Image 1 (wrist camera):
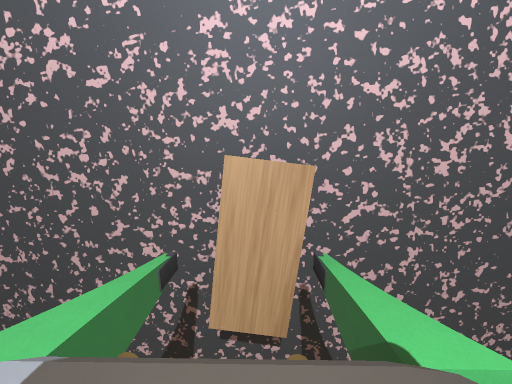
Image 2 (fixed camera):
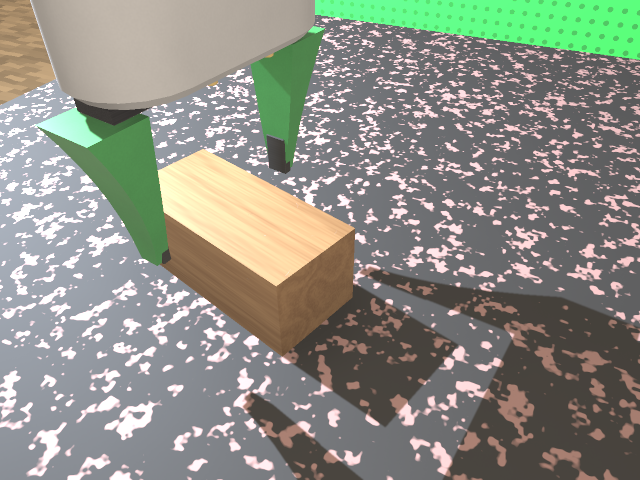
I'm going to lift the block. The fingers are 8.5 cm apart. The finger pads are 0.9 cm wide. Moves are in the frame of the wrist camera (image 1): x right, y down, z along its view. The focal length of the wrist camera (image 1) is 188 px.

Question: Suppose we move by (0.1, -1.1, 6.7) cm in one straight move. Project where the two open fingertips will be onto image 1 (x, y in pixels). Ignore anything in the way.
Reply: (207, 224) and (293, 224)

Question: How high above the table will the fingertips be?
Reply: -1.6 cm

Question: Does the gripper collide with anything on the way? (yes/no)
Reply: yes
